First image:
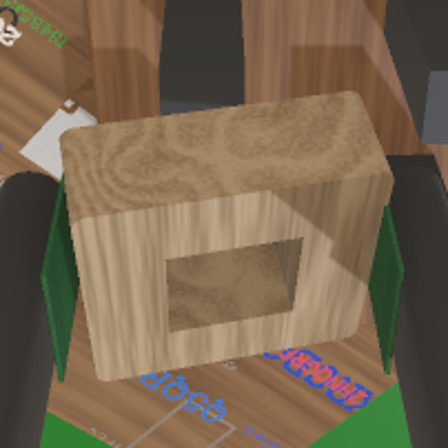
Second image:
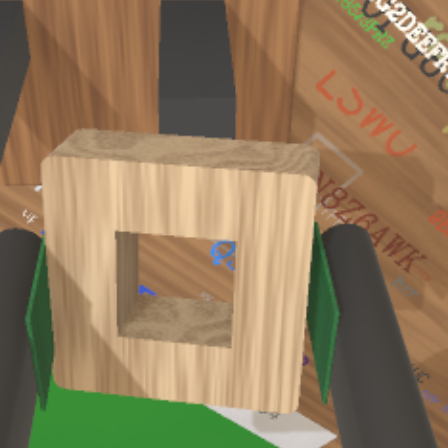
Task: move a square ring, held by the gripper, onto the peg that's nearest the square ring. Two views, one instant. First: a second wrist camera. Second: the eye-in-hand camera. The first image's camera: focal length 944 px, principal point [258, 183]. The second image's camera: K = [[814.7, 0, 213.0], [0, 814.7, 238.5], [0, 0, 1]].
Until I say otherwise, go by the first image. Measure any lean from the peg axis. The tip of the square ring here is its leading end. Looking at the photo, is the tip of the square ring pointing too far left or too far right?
It's pointing too far left.
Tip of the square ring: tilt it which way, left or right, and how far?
11.4° to the right
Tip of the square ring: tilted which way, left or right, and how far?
11.4° to the left
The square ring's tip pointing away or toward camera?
toward
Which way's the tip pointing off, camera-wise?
Toward the camera.
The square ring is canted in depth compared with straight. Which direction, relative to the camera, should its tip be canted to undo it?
Away from the camera
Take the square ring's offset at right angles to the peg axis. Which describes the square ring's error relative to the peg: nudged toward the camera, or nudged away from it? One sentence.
It's nudged toward the camera.
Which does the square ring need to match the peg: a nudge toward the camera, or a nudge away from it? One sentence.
It needs a nudge away from the camera.
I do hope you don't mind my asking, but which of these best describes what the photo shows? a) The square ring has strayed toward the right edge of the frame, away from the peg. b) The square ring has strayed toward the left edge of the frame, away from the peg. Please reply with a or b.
a
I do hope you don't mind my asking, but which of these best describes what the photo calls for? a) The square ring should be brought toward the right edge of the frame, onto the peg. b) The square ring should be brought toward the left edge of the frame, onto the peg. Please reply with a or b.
b
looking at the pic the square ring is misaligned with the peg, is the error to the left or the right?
to the right
